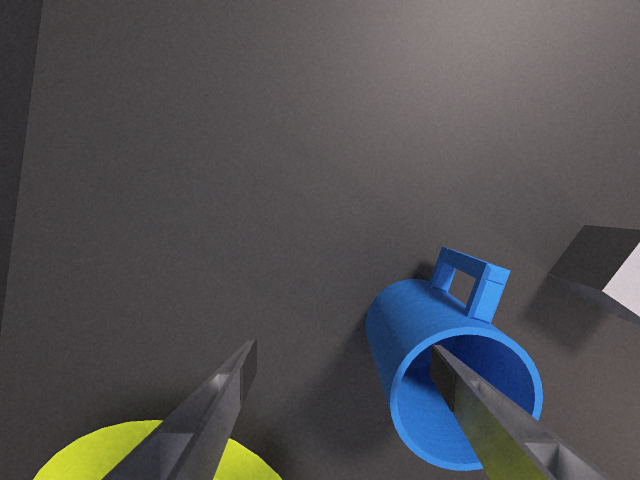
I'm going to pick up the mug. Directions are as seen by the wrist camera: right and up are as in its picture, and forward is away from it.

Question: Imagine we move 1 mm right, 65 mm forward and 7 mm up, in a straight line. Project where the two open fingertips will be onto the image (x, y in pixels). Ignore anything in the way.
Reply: [278, 307] and [397, 310]

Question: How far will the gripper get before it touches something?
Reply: About 22 mm
